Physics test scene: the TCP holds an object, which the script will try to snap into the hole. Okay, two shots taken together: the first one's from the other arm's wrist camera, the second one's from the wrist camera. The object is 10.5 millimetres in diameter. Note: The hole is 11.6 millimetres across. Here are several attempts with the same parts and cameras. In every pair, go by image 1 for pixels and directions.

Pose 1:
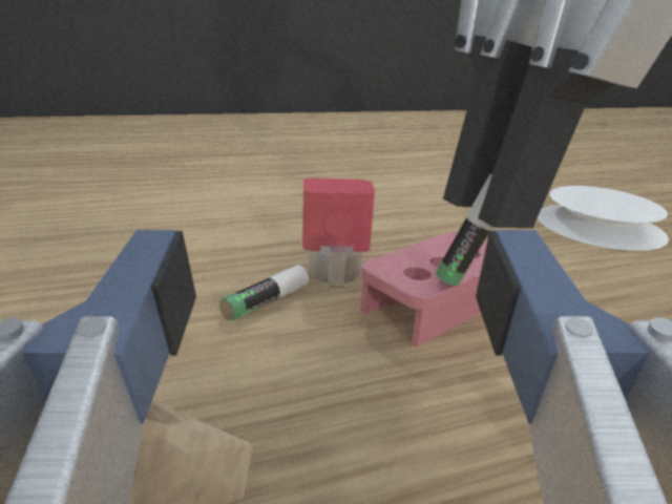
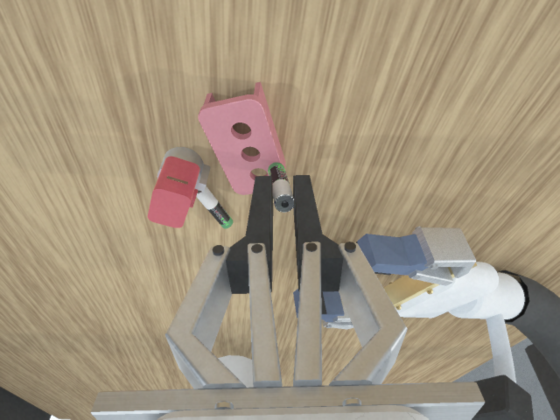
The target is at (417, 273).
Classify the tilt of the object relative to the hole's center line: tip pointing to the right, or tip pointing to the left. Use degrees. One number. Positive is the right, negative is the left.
-19.4
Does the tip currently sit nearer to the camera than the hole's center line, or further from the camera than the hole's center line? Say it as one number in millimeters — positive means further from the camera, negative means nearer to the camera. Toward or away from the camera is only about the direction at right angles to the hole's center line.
-5
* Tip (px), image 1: (446, 278)
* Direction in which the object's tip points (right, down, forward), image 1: [-0.39, 0.84, 0.37]

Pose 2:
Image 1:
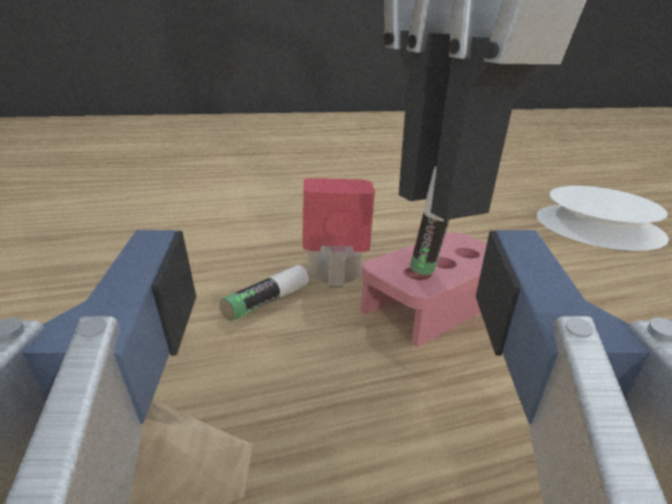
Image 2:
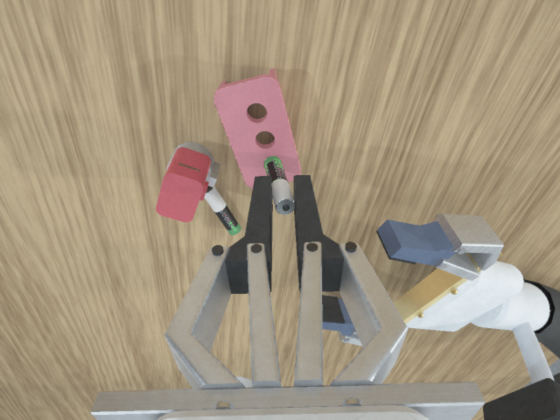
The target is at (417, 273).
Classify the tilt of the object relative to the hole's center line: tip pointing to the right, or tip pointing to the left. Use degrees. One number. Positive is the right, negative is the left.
-6.4
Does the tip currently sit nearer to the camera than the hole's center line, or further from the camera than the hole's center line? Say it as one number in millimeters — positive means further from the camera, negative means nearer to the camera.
1
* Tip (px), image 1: (422, 267)
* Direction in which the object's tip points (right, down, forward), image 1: [-0.13, 0.83, 0.55]

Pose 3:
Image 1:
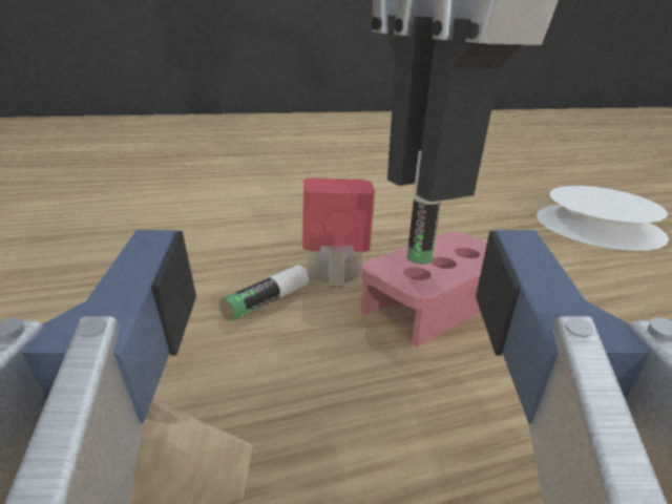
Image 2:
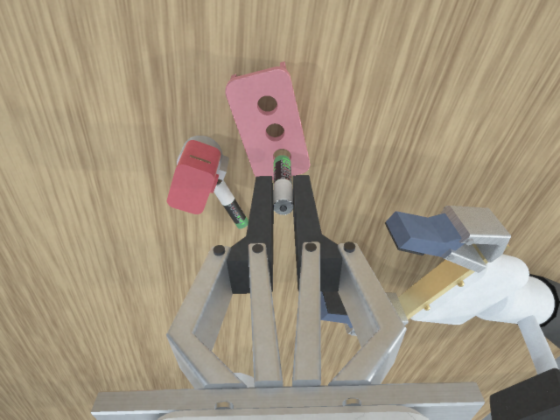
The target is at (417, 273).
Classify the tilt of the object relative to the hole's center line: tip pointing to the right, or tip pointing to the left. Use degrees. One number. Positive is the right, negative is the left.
0.0
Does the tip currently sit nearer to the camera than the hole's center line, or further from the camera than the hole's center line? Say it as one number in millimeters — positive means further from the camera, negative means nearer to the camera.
0
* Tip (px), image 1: (419, 259)
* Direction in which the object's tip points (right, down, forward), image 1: [-0.05, 0.90, 0.43]

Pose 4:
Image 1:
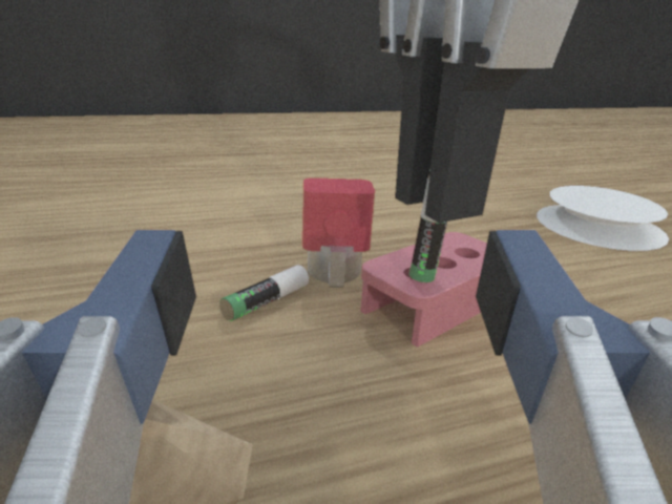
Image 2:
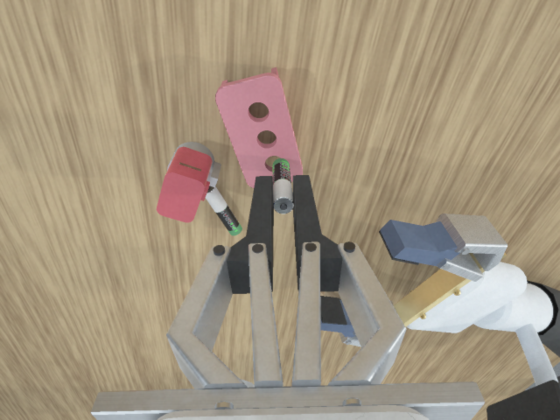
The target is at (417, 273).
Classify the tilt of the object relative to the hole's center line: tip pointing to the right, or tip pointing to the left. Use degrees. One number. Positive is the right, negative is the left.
-3.8
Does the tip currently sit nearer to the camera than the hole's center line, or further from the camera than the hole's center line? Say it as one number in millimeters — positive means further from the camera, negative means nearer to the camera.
-4
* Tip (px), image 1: (421, 277)
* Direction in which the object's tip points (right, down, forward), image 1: [-0.12, 0.90, 0.41]

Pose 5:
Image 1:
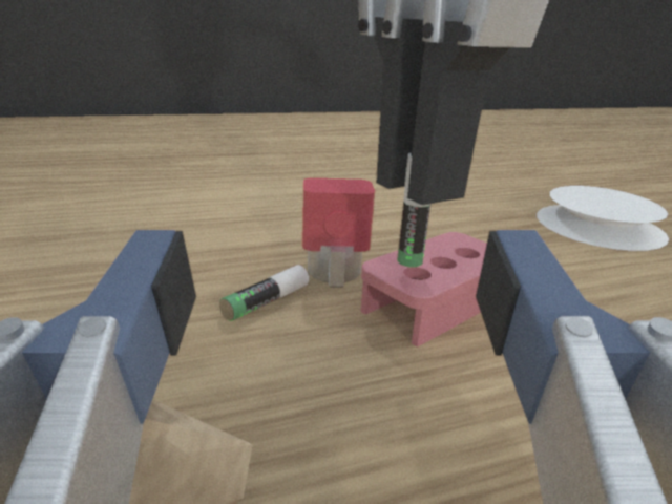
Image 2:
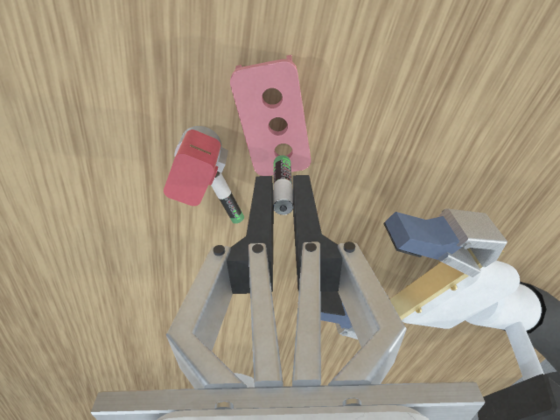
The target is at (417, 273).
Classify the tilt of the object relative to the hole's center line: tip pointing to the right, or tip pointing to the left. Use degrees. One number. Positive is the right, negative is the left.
0.0
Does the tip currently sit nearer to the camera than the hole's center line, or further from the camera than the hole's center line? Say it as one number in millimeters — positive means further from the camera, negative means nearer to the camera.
-2
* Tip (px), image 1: (409, 262)
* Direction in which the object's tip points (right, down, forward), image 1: [-0.05, 0.90, 0.43]

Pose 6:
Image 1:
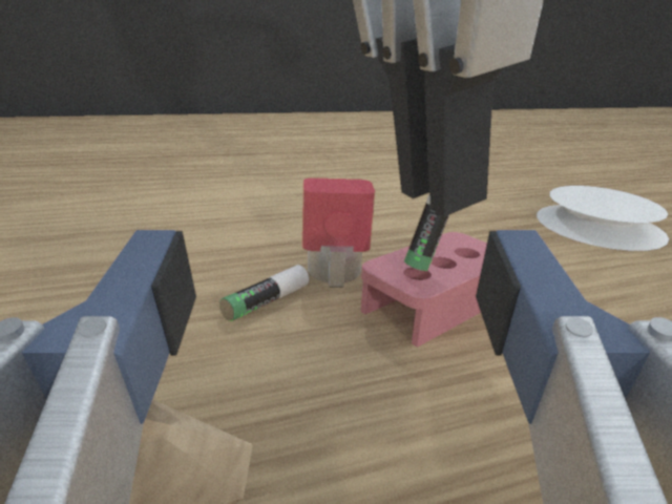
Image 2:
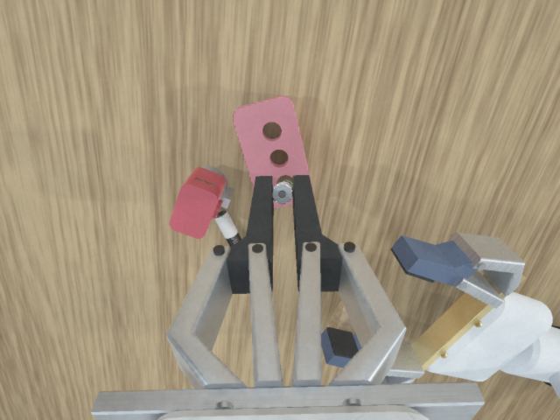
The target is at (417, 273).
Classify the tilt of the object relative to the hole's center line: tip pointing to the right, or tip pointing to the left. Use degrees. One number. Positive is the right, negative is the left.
-13.2
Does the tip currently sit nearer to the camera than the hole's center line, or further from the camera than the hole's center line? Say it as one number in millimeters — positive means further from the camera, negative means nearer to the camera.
-1
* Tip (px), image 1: (415, 266)
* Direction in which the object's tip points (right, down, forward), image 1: [-0.31, 0.92, 0.24]
